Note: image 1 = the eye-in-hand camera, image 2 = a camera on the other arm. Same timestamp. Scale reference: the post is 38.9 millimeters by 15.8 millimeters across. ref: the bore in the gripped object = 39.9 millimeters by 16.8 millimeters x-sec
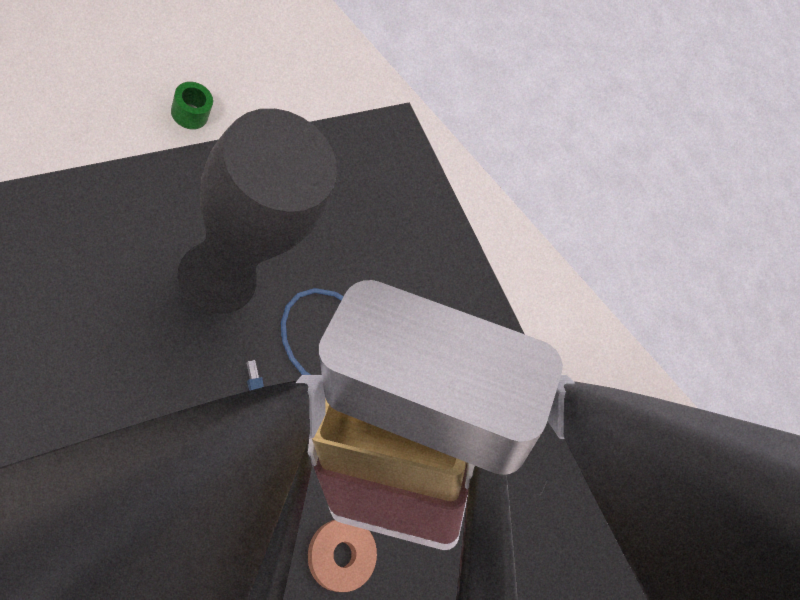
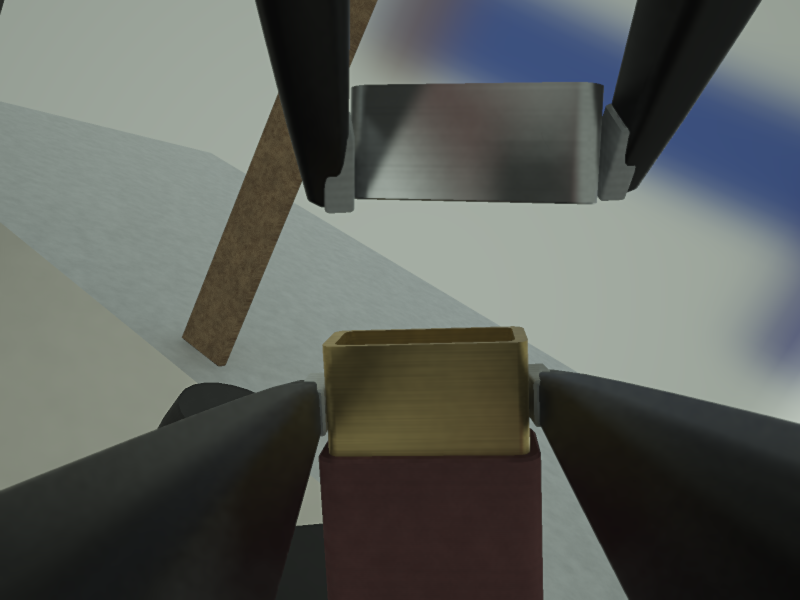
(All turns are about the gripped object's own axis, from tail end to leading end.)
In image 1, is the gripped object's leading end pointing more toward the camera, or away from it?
Away
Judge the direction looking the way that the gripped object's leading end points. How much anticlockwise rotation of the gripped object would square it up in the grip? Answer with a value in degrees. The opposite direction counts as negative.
21
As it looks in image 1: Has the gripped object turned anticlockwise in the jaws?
No
